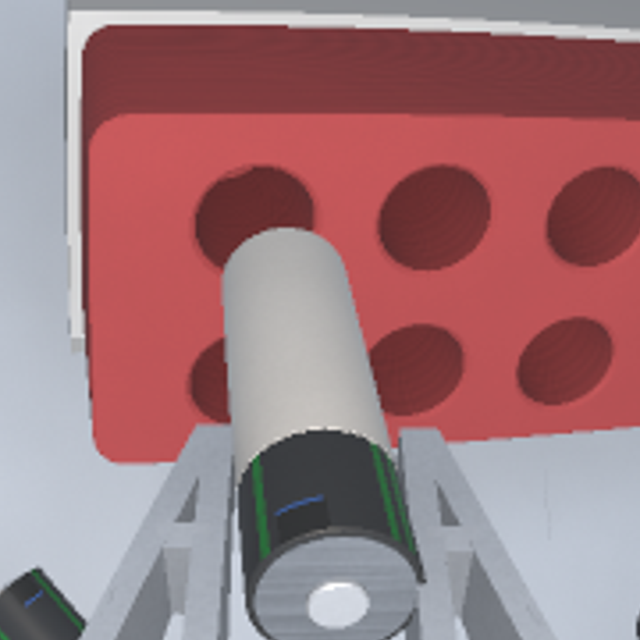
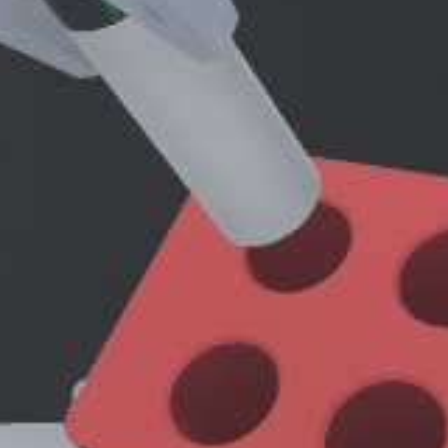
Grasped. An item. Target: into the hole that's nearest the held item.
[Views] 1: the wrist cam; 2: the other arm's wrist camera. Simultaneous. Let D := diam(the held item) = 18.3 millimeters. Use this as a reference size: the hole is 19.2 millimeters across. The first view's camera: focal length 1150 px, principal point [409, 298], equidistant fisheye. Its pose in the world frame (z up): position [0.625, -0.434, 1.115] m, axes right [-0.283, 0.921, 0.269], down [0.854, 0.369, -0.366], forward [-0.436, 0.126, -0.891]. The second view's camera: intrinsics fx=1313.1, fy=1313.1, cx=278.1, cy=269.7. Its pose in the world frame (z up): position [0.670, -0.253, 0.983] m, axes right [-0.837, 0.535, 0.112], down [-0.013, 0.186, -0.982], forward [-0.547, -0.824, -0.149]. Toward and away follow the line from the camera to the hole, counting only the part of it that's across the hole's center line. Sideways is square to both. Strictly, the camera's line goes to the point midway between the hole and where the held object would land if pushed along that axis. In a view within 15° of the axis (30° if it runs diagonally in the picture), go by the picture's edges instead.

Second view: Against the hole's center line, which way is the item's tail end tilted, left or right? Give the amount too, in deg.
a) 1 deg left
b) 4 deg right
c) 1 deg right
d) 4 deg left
d
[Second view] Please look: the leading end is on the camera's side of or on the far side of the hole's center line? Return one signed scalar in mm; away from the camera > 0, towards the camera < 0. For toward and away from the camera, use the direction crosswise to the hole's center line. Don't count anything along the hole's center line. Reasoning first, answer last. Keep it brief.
The second view: leading end at [270, 202], hole at [296, 243]
The first view: leading end at [284, 282], hole at [256, 225]
Let g be the gap along the axis, d the offset away from the second view's camera, and s the offset to the right in the second view
s ≈ -0.4 mm
In the second view it looks 7.8 mm out along the axis: 0.66 g + 0.75 d = 7.8
In the first view it looks 9.3 mm out along the axis: 0.47 g - 0.78 d - 0.41 s = 9.3
Solving: g = 14.9 mm, d = -2.7 mm
Answer: -2.7
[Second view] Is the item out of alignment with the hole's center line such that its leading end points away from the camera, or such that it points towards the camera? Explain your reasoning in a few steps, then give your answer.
If it were straight, the item would be seen about 44° from end-on
It's seen about 49° from end-on
Its tail end leans 49 - 44 = 5° away from the camera, so its leading end points towards the camera
Answer: Towards
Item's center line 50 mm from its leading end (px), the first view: [320, 503]
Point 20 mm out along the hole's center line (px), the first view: [279, 288]
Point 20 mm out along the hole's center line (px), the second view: [255, 171]
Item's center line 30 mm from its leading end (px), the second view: [180, 76]
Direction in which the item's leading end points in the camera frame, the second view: [0.43, 0.58, 0.69]
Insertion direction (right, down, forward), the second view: [0.34, 0.56, 0.76]
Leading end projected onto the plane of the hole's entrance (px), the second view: [300, 254]
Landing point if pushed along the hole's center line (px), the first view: [266, 236]
